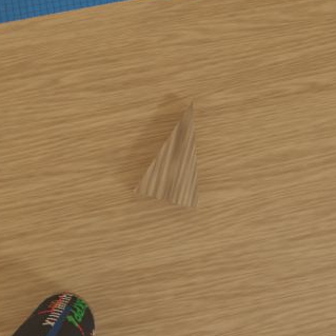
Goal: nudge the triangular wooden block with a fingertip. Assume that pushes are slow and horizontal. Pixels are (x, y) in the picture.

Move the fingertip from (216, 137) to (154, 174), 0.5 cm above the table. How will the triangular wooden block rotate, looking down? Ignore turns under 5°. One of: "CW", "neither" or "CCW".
CCW
